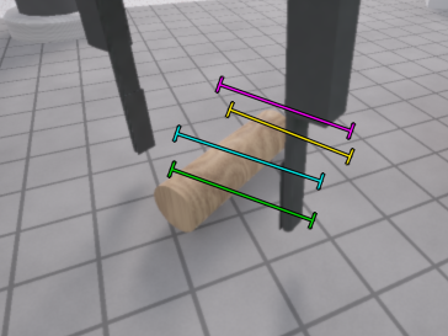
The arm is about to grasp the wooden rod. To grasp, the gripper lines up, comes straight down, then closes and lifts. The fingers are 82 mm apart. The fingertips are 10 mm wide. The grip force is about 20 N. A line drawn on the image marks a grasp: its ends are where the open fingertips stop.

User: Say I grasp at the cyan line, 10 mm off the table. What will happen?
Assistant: It's held firmly, and lifts cleanly.
